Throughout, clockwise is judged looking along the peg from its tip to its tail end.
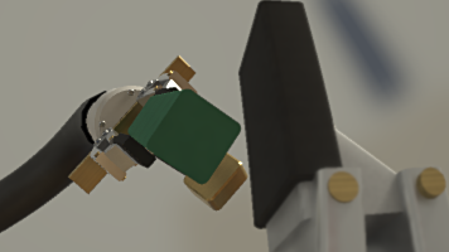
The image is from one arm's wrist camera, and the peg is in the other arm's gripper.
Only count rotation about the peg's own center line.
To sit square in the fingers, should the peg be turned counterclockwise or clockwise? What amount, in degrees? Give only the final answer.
8.0 deg clockwise

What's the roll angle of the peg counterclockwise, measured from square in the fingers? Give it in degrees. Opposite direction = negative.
8.0
